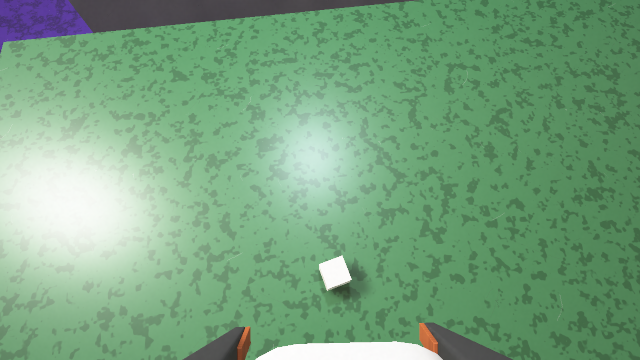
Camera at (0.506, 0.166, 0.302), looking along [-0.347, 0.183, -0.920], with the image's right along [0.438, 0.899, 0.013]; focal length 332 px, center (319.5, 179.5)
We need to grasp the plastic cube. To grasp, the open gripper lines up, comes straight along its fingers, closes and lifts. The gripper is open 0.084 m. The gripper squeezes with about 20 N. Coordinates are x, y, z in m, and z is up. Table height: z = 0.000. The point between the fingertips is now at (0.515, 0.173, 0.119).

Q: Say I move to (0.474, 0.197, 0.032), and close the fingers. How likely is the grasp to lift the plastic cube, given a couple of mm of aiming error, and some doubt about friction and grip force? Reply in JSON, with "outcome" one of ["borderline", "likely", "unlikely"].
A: {"outcome": "unlikely"}
